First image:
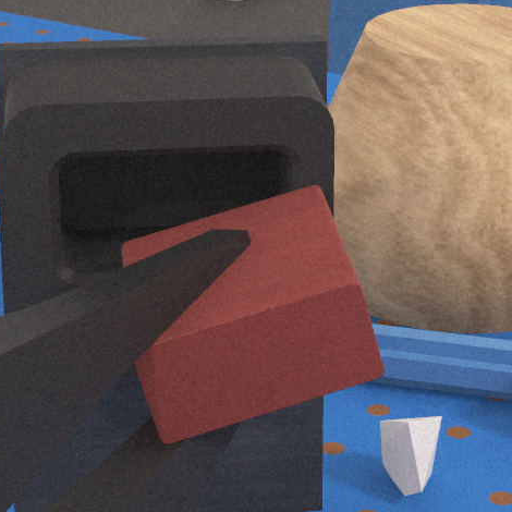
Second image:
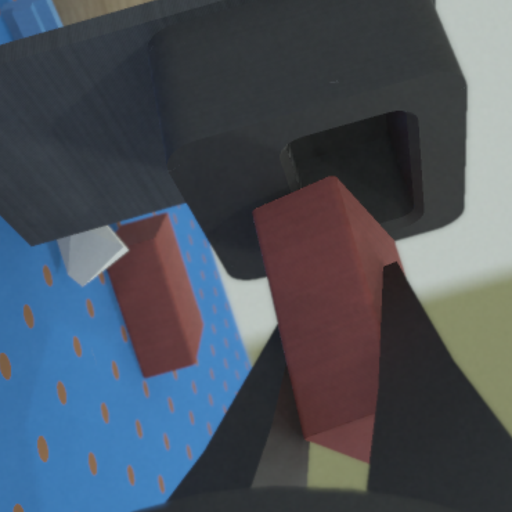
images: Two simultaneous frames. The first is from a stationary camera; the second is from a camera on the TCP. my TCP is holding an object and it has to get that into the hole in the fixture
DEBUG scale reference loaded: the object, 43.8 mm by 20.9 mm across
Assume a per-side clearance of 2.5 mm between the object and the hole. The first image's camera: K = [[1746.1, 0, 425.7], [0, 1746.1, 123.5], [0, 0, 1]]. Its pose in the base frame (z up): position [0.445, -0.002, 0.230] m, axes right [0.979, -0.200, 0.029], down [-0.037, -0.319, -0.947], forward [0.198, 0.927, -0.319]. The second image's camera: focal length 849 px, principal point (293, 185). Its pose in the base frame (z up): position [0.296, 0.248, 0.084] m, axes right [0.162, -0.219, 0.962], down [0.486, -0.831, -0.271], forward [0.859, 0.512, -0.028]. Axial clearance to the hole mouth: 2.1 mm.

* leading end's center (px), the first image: (233, 256)
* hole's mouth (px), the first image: (178, 215)
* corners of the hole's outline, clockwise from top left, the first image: (58, 162), (293, 152), (293, 265), (62, 278)
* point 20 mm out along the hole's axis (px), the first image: (185, 251)
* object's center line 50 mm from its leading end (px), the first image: (259, 360)
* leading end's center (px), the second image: (328, 228)
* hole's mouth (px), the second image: (358, 187)
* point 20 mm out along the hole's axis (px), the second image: (382, 264)
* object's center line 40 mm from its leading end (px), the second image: (373, 386)
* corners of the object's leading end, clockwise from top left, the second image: (249, 210), (333, 173), (396, 242), (324, 272)
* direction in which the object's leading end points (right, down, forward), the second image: [-0.22, -0.83, 0.51]
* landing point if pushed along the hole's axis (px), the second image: (326, 220)
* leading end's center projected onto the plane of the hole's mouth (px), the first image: (232, 252)
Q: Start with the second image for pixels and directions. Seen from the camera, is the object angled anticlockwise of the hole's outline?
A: Yes
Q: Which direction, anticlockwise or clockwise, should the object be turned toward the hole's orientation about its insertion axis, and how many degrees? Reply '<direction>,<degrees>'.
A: clockwise,15
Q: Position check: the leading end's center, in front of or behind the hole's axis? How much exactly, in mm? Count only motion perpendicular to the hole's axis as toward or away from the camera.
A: behind, 11 mm
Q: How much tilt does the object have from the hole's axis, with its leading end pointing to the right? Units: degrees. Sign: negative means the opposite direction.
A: 0
